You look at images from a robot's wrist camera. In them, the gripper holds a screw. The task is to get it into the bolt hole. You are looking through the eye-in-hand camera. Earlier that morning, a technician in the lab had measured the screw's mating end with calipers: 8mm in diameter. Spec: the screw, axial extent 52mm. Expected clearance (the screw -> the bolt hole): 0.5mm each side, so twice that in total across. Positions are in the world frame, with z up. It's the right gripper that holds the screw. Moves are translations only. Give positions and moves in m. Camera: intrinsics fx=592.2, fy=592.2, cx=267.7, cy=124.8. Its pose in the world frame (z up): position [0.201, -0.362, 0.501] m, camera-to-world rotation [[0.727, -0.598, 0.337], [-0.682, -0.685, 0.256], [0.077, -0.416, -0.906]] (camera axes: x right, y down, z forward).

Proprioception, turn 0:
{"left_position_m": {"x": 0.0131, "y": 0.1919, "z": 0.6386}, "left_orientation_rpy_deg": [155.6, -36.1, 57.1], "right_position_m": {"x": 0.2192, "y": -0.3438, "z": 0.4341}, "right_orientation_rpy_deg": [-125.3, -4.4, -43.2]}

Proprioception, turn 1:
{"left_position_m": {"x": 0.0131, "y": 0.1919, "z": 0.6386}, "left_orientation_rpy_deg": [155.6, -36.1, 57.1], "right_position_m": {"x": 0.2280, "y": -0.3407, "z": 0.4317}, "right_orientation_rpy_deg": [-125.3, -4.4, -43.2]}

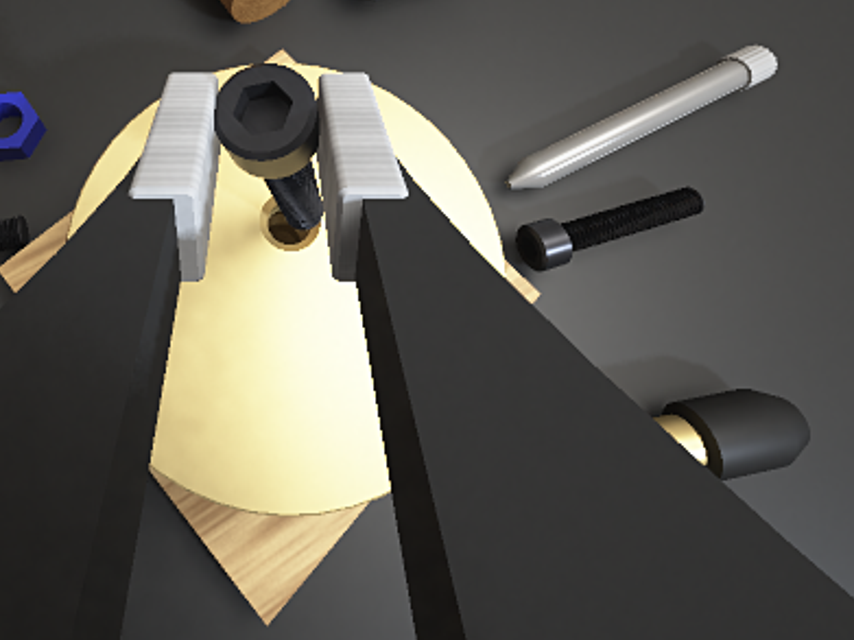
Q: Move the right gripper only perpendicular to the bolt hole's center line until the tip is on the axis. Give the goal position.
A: {"x": 0.2255, "y": -0.3399, "z": 0.4317}
